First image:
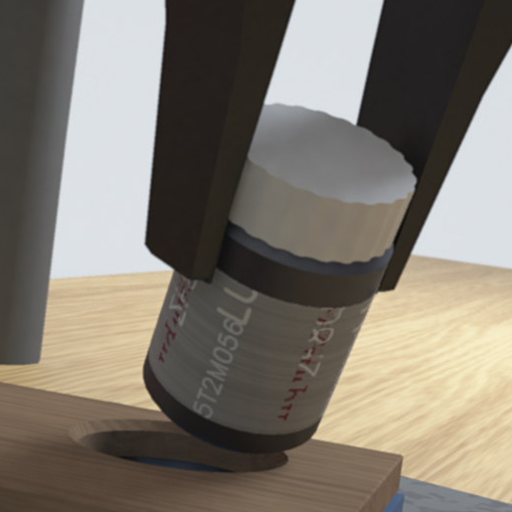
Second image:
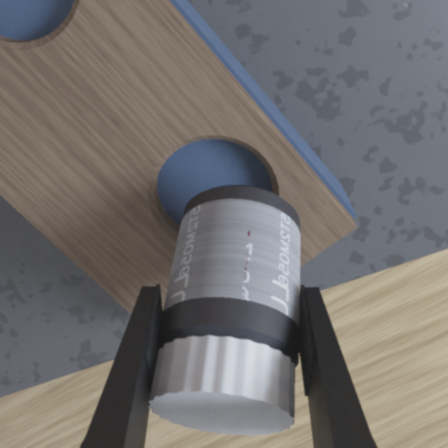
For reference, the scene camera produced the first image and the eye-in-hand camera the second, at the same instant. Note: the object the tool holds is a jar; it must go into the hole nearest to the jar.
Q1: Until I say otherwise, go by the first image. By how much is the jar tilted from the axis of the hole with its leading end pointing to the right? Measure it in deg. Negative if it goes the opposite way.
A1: -10
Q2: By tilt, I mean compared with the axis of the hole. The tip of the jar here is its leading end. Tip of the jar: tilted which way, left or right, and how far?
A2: 10° to the left
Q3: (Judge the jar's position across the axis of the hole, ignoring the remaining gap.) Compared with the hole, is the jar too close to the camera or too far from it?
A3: Too far
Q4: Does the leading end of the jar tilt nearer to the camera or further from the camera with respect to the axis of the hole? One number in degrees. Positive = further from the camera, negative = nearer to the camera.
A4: +26
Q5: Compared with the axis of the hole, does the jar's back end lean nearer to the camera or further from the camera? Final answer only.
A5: Nearer
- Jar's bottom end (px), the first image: (229, 398)
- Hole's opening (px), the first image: (178, 444)
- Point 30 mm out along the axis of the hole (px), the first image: (197, 295)
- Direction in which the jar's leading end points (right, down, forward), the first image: [-0.26, 0.80, 0.54]
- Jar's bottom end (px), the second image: (241, 216)
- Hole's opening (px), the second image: (213, 196)
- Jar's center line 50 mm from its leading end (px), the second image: (224, 383)
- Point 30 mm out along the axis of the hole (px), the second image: (209, 245)
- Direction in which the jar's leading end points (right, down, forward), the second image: [0.10, -0.72, 0.69]
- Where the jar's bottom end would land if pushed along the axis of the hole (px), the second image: (241, 202)
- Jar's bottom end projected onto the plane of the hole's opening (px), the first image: (222, 446)
